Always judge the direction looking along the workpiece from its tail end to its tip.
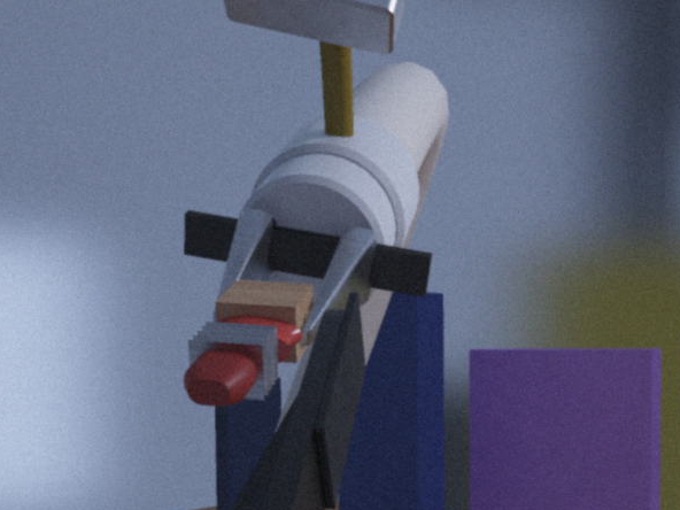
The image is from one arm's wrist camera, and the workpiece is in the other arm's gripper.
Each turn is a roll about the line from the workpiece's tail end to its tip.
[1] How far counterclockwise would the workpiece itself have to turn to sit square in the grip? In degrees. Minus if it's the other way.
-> 7
